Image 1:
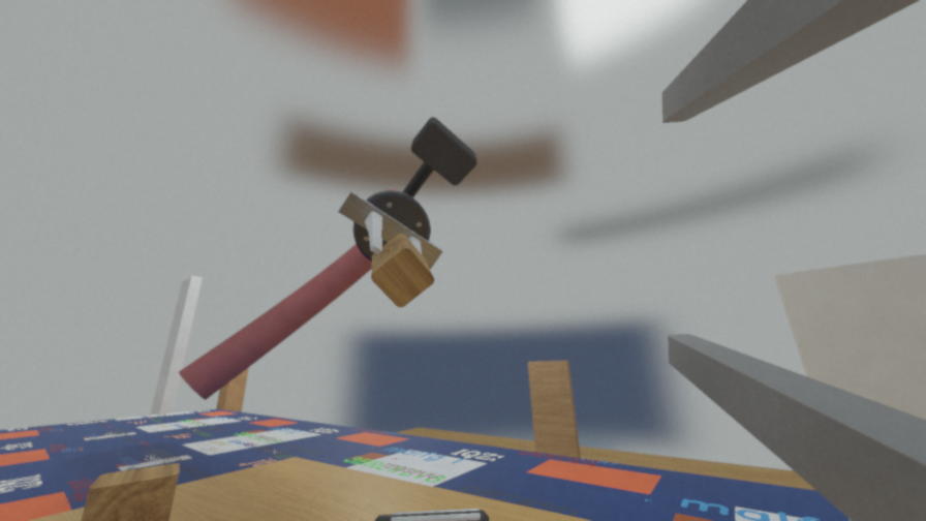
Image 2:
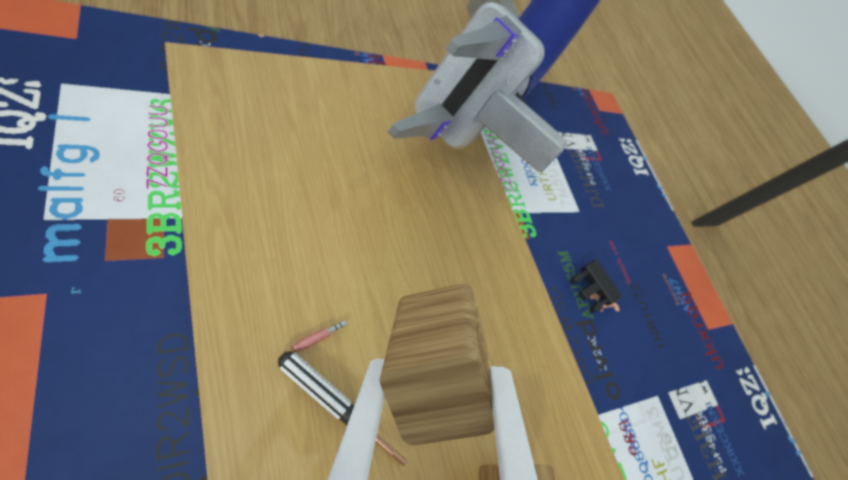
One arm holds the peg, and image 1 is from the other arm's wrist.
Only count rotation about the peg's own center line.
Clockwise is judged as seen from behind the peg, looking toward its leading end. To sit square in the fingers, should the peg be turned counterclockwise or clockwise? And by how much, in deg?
Clockwise, 17.4 degrees
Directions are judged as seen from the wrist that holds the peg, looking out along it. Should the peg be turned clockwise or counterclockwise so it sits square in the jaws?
Clockwise
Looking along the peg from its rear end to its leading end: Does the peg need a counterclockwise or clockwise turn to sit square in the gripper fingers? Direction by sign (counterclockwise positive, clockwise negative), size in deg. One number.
-17.4
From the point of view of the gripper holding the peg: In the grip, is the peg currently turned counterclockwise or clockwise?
Counterclockwise
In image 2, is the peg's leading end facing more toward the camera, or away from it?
Away
